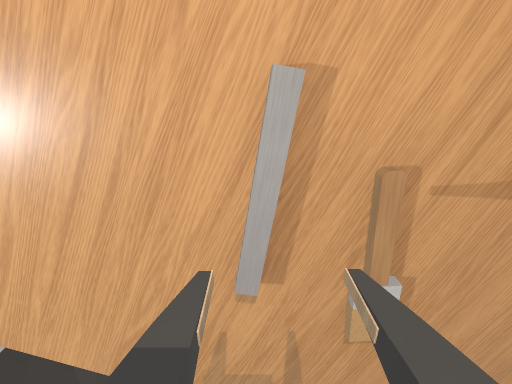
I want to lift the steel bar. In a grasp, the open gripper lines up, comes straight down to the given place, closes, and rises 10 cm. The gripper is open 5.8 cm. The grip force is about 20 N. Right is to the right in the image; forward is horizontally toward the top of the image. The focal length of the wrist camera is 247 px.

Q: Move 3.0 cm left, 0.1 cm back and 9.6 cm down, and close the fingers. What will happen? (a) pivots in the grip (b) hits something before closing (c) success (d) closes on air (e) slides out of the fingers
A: b

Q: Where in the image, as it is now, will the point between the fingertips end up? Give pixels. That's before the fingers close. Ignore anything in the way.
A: (231, 195)

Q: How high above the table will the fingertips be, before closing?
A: 0.6 cm
